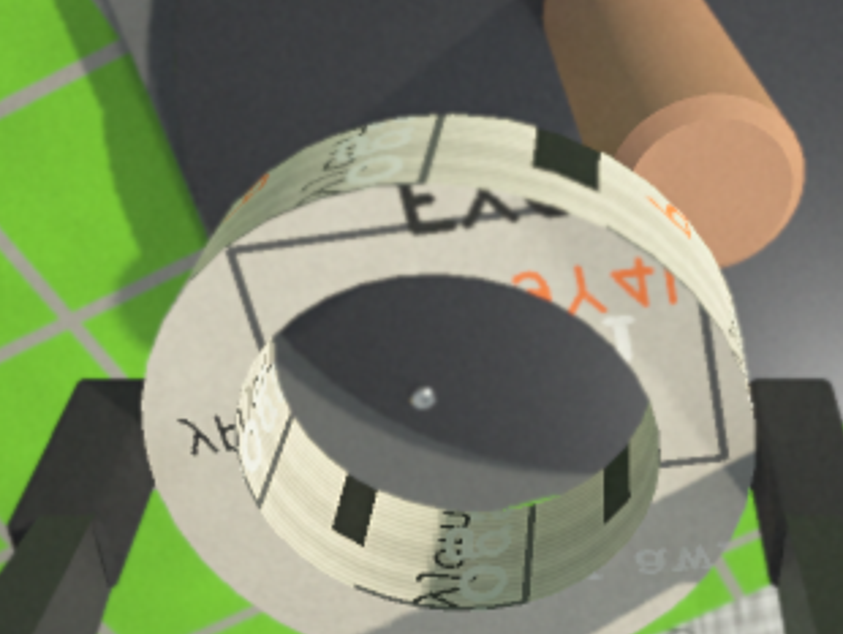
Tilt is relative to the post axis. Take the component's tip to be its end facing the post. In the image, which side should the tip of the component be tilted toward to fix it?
Left

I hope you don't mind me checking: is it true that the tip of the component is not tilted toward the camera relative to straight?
Yes

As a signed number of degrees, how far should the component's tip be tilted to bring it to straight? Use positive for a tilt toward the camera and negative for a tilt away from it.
+4°

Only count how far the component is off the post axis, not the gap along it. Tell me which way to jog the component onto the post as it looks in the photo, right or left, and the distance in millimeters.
Right, 28.2 millimeters

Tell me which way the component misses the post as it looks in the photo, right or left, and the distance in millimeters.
Left, 28.2 millimeters

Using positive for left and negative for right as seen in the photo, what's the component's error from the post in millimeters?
+28.2 mm

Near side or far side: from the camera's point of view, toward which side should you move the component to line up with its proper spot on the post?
Far side

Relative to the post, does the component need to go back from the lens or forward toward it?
Back from the lens, 12.3 mm.

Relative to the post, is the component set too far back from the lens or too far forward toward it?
Too far forward toward the lens, 12.3 mm.
